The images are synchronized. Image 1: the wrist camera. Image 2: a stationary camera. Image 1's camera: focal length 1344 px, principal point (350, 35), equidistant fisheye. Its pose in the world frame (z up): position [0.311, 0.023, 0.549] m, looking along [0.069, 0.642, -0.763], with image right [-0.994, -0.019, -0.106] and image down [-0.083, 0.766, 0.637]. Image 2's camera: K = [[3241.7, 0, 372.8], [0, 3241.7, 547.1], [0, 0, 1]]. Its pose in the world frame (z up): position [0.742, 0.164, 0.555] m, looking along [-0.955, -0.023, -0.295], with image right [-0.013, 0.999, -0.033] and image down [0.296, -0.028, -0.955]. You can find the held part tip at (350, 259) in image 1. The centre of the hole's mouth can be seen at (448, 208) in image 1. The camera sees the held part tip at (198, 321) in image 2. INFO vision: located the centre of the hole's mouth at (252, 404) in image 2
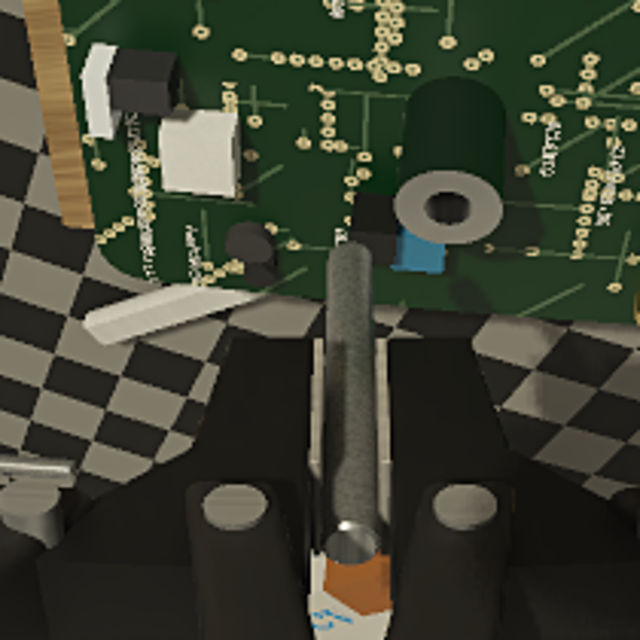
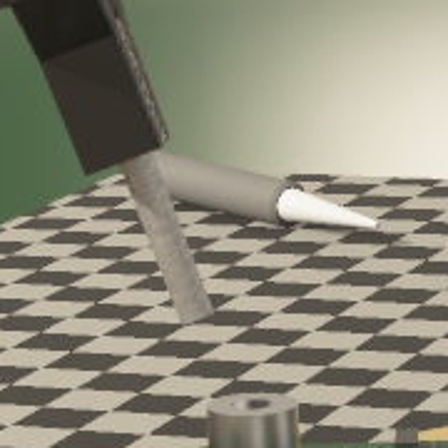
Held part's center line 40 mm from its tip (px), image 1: (350, 509)
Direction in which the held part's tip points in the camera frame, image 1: [0.00, -0.36, 0.93]
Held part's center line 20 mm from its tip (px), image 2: (144, 180)
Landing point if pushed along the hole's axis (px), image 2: (203, 424)
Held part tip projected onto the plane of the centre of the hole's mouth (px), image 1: (363, 164)

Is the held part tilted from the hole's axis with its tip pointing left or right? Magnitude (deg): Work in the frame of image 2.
Right, 18°

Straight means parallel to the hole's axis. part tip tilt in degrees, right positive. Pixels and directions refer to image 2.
18

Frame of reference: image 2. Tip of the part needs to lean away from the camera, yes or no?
Yes

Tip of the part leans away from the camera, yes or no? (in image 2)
No

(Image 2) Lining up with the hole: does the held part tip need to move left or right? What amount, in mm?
Right, 6.7 mm

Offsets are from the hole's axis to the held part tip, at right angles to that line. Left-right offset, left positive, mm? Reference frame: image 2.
6.7 mm

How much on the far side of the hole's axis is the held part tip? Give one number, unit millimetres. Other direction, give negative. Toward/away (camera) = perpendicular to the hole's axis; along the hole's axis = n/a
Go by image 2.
-9.7

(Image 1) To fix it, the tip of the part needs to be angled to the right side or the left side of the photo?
It needs to be angled to the right side.

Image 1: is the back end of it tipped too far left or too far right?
right
